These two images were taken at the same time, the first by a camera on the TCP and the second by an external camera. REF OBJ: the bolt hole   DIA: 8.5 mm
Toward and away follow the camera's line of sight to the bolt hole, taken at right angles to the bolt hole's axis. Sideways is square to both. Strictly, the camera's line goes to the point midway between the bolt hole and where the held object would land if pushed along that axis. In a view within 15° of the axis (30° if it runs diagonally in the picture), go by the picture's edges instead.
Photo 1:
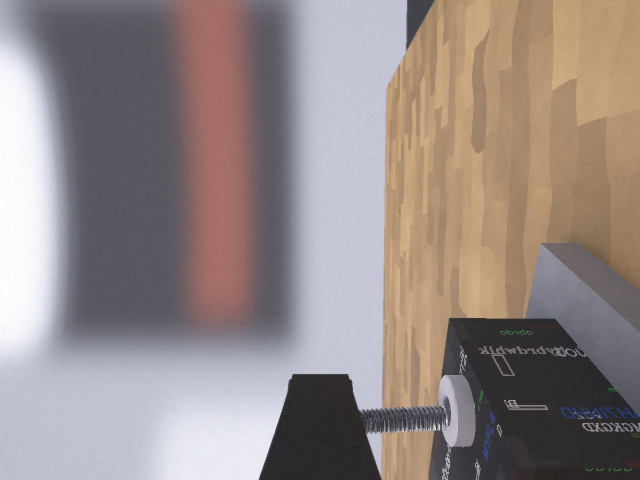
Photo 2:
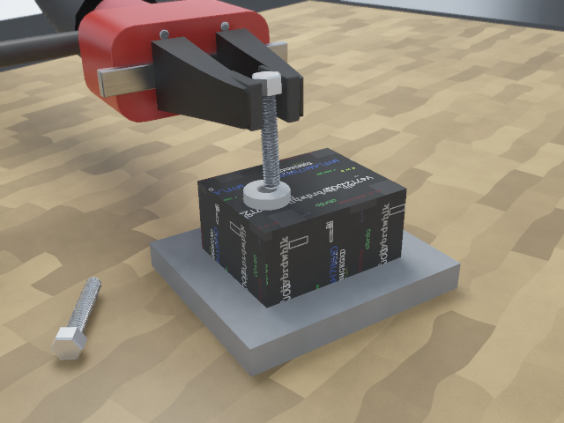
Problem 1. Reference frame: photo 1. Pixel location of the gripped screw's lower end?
(444, 417)
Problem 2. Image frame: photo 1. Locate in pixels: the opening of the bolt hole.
(446, 409)
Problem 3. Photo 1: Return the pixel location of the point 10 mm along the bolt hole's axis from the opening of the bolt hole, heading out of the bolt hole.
(416, 409)
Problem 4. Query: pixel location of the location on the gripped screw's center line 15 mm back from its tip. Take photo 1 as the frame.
(399, 419)
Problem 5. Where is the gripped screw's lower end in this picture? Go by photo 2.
(272, 186)
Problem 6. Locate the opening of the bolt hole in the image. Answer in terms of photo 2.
(266, 188)
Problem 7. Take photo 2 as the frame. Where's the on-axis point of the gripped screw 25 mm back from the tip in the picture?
(269, 134)
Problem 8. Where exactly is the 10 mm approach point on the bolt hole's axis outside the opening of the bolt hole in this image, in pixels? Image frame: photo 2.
(266, 168)
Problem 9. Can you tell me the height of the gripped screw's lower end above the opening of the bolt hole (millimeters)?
0
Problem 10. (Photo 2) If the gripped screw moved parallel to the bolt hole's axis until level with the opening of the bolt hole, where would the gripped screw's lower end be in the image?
(272, 187)
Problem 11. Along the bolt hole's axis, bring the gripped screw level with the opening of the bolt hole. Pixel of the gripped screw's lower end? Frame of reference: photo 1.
(445, 417)
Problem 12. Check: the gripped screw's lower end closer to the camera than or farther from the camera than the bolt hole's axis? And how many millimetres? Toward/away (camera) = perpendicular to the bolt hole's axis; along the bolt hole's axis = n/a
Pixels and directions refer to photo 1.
2 mm farther
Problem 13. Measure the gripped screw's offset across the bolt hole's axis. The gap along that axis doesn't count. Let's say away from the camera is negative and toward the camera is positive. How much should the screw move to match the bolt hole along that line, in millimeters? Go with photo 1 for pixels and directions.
+2 mm
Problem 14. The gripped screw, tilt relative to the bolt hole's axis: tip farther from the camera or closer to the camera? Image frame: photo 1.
Farther
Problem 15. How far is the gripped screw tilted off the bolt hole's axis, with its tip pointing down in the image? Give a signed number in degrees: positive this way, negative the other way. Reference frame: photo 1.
-3
